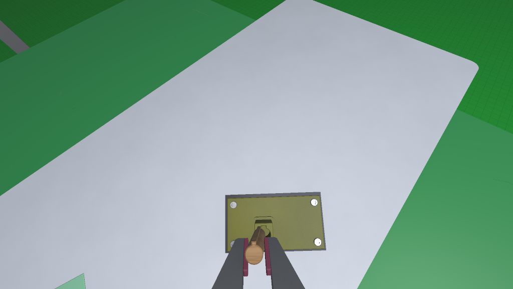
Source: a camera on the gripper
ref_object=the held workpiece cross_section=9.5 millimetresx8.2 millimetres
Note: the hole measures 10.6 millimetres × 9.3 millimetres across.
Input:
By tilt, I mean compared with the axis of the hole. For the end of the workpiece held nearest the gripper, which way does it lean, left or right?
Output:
left
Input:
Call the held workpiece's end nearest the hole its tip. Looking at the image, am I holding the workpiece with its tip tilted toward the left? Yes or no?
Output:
No
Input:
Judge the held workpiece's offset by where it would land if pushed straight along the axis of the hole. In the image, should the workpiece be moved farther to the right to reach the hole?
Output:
Yes
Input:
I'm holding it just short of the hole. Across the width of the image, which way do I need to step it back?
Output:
To the right.
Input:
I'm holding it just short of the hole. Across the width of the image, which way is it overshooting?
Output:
To the left.
